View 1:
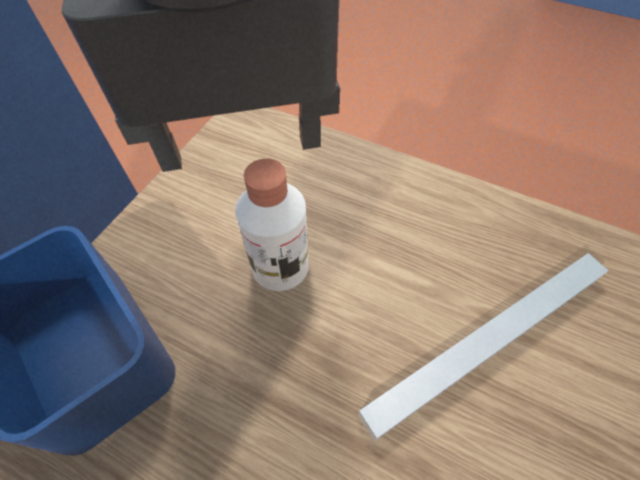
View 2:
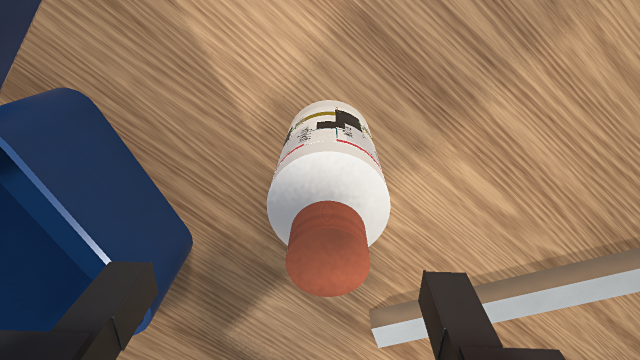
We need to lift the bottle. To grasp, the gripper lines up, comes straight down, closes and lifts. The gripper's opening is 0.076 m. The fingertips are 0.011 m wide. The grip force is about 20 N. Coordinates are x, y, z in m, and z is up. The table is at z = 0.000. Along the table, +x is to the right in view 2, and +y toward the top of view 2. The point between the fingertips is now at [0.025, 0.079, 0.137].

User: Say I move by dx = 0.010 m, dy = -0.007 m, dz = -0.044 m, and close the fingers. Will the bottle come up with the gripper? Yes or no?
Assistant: Yes

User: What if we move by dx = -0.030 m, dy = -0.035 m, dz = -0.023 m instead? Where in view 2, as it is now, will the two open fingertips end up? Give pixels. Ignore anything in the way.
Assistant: [120, 308] and [317, 314]

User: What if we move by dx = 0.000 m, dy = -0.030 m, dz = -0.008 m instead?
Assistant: [182, 330] and [405, 338]

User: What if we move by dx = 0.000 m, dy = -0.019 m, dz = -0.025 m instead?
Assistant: [193, 272] and [399, 279]

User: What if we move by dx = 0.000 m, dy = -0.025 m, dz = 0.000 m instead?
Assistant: [170, 338] and [411, 347]

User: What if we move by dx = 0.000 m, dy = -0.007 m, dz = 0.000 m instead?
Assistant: [159, 295] and [417, 304]

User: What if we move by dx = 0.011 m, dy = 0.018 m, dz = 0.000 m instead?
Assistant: [181, 223] and [468, 232]
